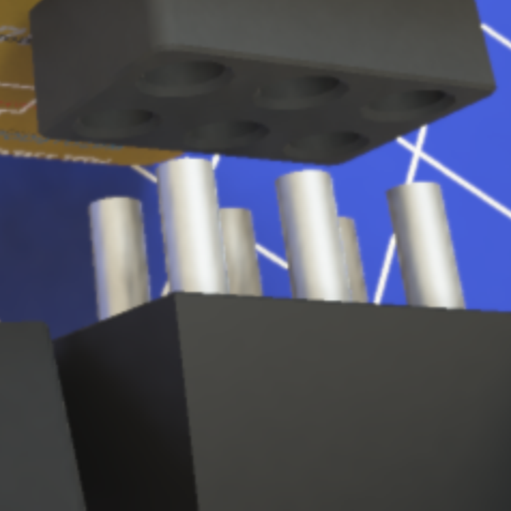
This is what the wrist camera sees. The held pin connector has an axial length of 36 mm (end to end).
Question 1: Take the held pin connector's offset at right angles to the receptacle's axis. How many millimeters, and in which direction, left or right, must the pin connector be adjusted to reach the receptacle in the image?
1.0 mm, right
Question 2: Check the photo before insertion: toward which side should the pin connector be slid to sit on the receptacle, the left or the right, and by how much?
The right, 1.0 mm
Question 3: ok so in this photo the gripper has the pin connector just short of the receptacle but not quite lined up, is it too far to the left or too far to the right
too far to the left
